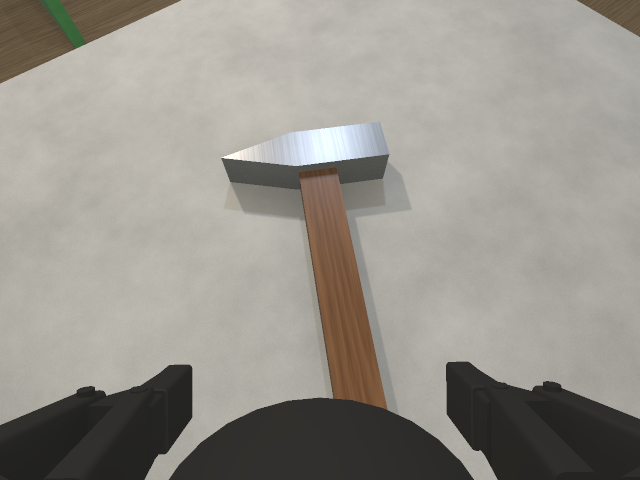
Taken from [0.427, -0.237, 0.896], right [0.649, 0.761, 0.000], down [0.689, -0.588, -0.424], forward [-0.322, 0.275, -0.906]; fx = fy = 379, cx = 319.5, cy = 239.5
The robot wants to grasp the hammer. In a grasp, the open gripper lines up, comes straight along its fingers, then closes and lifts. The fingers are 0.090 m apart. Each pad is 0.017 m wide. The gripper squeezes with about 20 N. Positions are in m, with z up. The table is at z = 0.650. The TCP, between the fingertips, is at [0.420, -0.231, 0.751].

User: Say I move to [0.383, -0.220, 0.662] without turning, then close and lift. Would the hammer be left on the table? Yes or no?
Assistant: Yes

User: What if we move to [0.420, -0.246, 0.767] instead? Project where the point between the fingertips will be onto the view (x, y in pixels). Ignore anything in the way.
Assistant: [282, 420]

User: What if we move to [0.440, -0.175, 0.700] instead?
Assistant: [430, 350]
